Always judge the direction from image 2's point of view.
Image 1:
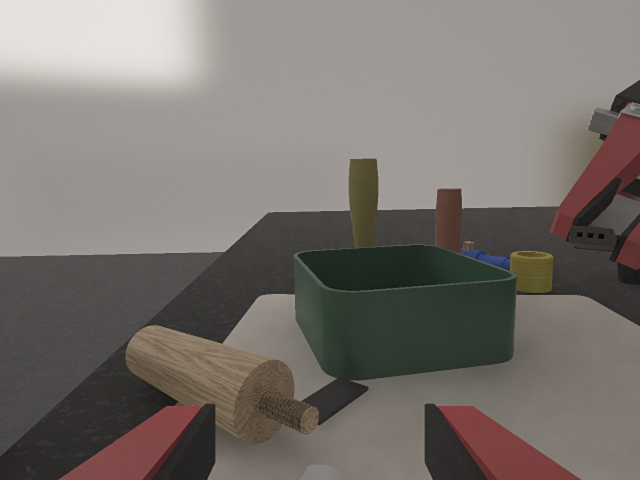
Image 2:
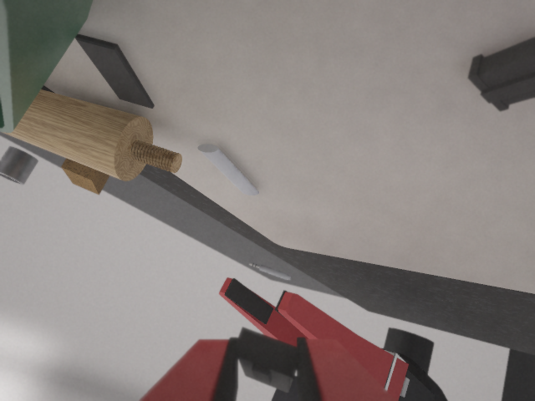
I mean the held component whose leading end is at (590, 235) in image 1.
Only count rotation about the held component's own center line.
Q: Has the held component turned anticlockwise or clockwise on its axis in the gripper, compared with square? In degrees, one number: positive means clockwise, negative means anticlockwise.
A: 20

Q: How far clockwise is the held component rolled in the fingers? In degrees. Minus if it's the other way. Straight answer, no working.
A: 20
